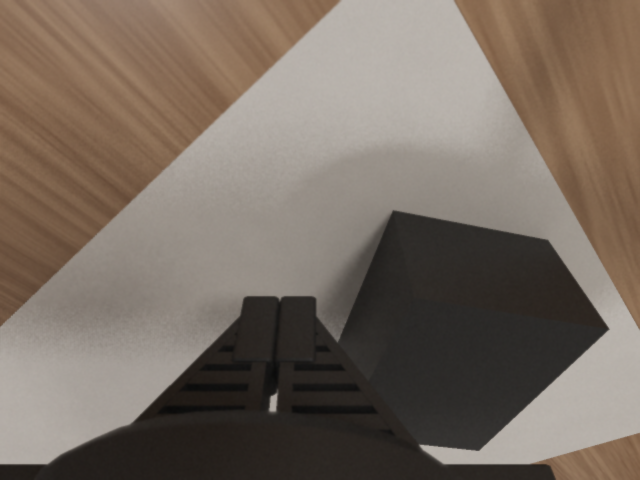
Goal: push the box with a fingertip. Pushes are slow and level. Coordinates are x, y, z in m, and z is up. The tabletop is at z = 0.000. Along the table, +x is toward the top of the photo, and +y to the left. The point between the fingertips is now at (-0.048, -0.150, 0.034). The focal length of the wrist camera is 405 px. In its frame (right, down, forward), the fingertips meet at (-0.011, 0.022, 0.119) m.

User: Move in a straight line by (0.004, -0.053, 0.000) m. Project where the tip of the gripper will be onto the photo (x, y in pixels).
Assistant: (466, 304)

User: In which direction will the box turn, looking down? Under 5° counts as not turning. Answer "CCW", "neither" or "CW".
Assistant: CW

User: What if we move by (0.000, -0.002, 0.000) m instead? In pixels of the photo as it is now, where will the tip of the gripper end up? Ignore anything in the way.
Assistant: (288, 314)

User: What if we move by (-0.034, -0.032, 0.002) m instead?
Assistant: (379, 384)

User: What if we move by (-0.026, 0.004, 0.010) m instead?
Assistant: (270, 393)

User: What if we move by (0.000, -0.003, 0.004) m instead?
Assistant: (292, 326)

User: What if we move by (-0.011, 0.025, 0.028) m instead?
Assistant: (180, 428)
